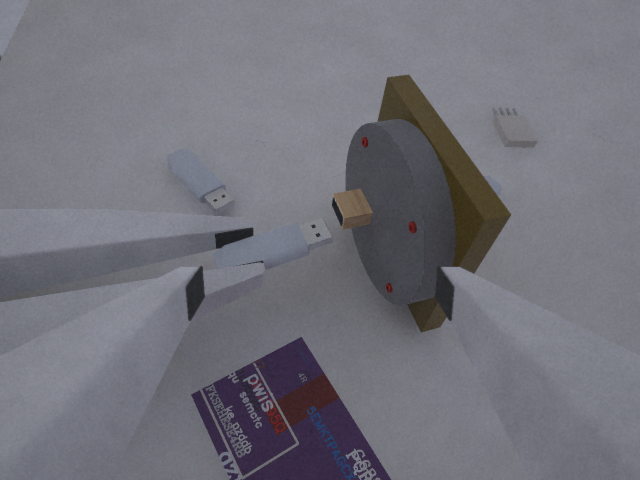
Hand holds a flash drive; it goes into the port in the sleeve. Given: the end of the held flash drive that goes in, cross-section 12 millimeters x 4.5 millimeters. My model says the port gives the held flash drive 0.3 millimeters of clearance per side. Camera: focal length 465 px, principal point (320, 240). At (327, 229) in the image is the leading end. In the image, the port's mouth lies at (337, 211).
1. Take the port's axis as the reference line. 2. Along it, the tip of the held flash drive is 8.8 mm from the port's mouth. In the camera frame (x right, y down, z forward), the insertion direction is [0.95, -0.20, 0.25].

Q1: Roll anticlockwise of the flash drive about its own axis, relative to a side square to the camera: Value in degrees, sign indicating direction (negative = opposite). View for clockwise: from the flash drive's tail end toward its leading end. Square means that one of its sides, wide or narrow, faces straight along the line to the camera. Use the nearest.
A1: 34
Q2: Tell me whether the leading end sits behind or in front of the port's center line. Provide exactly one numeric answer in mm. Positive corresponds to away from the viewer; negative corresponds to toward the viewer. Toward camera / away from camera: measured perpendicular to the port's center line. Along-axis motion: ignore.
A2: -8.0
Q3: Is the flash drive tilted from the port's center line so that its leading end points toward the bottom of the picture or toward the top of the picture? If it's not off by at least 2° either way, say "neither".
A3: Up
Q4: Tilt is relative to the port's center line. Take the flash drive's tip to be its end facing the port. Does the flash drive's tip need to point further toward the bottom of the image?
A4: Yes
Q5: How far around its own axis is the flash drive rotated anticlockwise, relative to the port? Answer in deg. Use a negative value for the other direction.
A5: 0
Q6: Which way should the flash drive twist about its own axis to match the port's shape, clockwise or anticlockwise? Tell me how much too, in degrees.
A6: 0°
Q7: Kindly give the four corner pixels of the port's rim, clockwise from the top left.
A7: (333, 198), (342, 218), (341, 225), (332, 205)
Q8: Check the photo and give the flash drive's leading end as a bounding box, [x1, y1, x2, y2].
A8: [322, 217, 332, 242]
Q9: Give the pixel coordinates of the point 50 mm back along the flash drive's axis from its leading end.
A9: (220, 265)
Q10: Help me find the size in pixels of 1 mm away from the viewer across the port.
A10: 0.6
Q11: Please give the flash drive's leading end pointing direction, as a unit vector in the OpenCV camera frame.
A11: [0.93, -0.32, 0.21]
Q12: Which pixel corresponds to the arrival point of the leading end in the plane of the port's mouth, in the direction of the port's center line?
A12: (345, 226)
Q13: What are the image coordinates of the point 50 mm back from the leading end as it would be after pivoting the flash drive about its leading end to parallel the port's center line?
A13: (216, 252)
